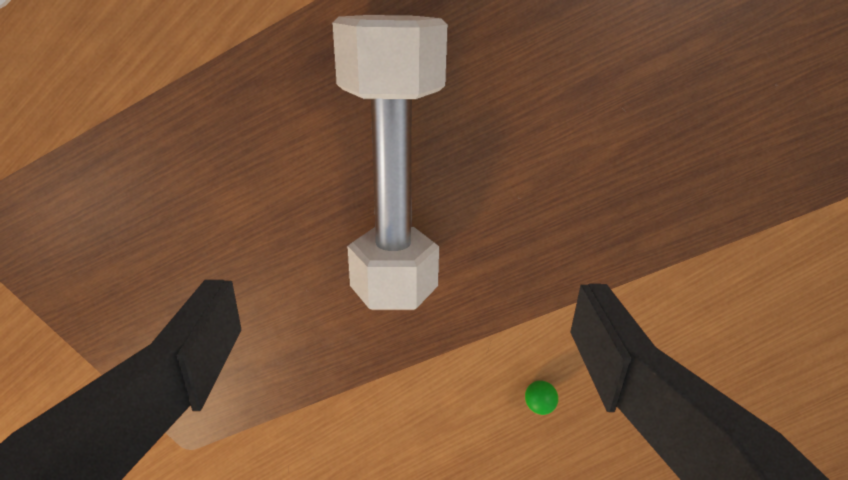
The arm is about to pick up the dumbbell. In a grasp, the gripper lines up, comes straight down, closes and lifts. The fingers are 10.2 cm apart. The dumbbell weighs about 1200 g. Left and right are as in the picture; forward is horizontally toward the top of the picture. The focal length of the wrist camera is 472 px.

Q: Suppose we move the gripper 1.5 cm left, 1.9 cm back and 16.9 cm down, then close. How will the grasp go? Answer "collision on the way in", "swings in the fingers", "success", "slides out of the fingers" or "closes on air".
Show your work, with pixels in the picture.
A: Open fingertips: (307, 172) and (467, 174)
Their height above the table: 2.3 cm
Way in: clear.
The fingers overlap it by 1.6 cm from their tips.
Width at the pads: 2.3 cm
Once gripped, the pads press on it head-on.
Weight: about 1200 g
Center of mass: (392, 172), 0.2 cm horizontally from the middle of where it's gripped
The pads can hold that.
Answer: success

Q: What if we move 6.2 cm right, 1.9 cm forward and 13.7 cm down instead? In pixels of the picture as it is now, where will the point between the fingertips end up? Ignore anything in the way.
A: (524, 126)

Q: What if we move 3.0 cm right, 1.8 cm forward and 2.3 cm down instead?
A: (499, 220)

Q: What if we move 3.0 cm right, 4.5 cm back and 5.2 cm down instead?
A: (478, 319)

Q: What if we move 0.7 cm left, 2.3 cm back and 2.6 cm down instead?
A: (389, 315)

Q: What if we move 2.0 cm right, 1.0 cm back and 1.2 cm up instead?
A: (476, 358)

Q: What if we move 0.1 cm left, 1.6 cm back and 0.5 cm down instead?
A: (406, 338)

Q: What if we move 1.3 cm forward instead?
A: (407, 270)

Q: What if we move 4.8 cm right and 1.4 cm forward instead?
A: (572, 264)
